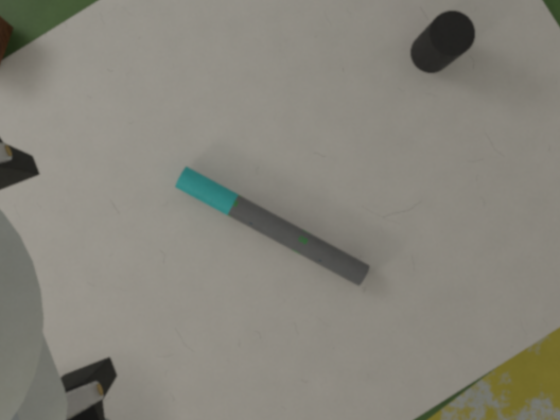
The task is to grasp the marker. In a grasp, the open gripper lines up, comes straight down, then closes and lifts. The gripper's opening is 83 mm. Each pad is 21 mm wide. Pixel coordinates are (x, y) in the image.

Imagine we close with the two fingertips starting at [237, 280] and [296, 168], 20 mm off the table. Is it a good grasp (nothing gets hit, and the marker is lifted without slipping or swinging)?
No
